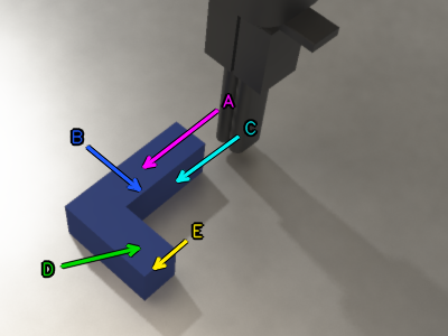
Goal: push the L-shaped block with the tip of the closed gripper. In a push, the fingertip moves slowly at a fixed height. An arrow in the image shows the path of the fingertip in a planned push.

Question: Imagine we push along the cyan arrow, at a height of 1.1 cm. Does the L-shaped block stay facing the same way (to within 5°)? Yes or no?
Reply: Yes
